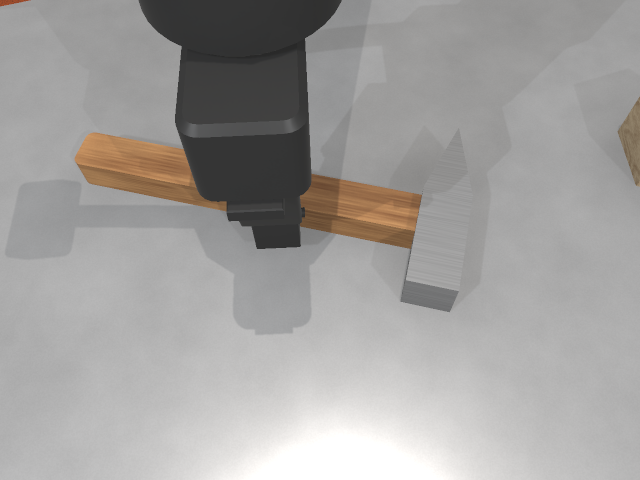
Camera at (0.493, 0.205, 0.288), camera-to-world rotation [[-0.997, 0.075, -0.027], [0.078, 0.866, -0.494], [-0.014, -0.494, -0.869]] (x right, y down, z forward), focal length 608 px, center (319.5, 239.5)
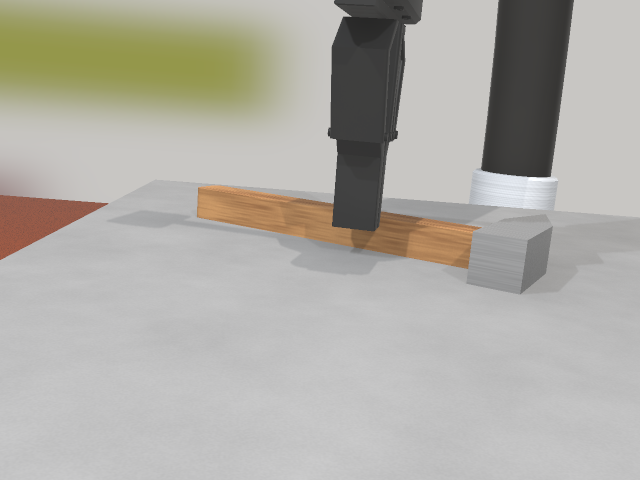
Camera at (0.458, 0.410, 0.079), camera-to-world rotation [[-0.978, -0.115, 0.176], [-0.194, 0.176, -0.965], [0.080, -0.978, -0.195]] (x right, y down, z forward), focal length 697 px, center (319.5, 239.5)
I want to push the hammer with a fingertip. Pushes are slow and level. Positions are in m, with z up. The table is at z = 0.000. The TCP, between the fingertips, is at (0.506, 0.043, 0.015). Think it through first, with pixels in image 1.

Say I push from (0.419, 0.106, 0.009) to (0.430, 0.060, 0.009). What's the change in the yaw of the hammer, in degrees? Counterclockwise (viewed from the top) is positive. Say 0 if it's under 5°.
Center of mass: (416, 224)
Path: (466, 337) to (426, 255)
Looking along the push, its line passes 0.001 m left of the center of mass.
That leaves almost no lever to turn it.
Answer: 0
